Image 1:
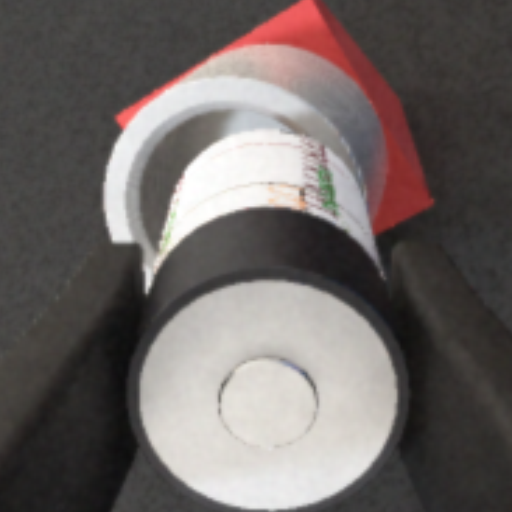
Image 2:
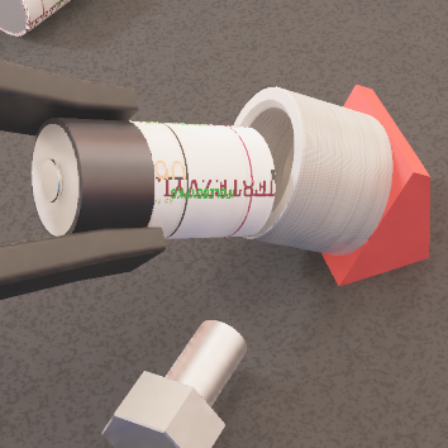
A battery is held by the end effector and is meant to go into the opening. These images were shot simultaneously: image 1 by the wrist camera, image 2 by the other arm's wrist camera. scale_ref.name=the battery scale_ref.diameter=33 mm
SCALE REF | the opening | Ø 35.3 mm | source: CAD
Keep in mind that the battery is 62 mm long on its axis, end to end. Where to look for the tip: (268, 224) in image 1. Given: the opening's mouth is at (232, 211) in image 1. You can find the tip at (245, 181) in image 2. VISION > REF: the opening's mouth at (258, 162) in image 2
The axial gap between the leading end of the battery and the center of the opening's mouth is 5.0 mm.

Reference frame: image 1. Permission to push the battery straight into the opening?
Not yet. Swing the battery's rear end 11° left, pivoting on its tip. Move the battery 7.2 mm left. Then guide it straight in.
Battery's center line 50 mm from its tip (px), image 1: (268, 357)
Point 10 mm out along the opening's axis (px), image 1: (219, 230)
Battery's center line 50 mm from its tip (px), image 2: (92, 180)
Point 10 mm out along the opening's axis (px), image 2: (230, 156)
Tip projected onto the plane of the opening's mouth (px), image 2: (259, 185)
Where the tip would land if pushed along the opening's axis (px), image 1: (273, 215)

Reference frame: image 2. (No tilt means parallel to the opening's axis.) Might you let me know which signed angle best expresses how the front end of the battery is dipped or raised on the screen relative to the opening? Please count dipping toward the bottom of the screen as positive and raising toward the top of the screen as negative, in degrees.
-11°

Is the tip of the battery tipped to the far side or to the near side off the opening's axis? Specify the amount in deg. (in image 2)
Far side, 5°

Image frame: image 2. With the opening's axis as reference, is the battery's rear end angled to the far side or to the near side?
Near side
